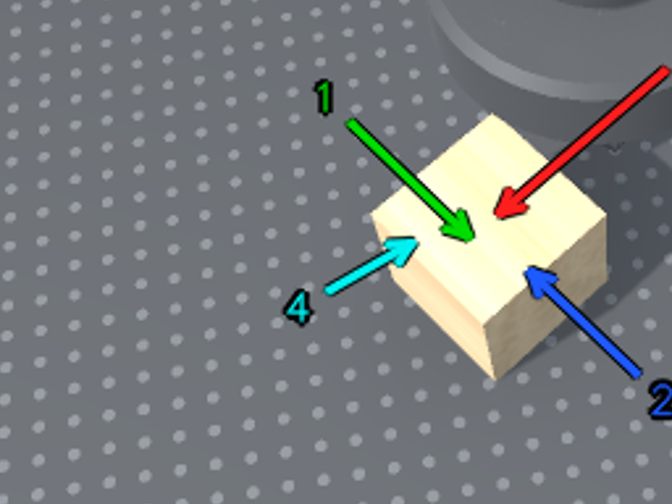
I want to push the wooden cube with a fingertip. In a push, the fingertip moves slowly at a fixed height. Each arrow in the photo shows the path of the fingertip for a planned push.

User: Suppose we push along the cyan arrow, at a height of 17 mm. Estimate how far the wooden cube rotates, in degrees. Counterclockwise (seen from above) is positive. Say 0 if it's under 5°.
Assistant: -12
